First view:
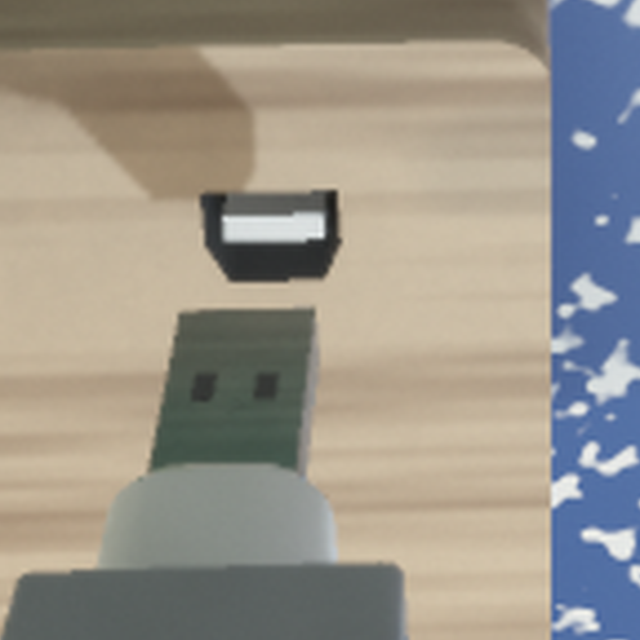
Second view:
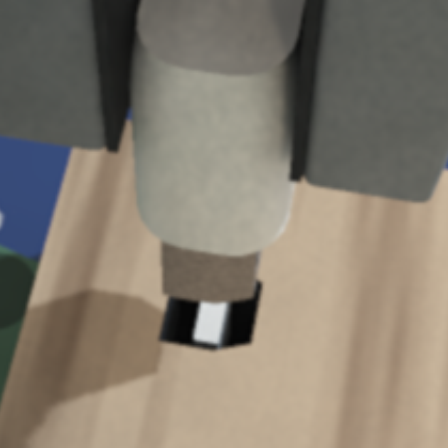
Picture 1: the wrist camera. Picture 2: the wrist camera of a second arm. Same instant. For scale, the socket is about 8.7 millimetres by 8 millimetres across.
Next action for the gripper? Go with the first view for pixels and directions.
It's lined up and straight, so guide it straight in.
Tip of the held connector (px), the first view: (252, 348)
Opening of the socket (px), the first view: (272, 237)
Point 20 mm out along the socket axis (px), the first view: (230, 517)
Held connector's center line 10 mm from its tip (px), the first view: (230, 496)
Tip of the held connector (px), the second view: (215, 261)
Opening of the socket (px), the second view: (212, 305)
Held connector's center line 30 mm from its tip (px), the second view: (220, 46)
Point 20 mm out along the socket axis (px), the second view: (214, 187)
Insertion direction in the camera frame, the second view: [0.06, 0.55, 0.83]
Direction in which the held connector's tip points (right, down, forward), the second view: [0.06, 0.55, 0.83]
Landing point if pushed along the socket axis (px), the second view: (214, 307)
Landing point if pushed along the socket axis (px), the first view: (269, 240)

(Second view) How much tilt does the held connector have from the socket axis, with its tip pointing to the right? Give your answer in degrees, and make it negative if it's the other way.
0

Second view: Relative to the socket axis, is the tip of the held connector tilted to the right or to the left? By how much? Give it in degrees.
0°
